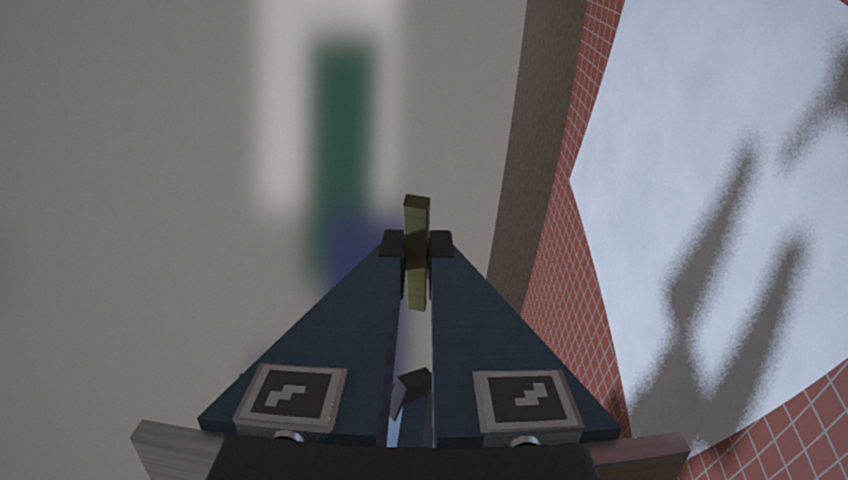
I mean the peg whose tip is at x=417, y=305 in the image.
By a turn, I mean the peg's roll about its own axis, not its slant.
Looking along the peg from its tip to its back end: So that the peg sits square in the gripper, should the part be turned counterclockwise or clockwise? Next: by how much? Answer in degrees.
Clockwise, 10 degrees
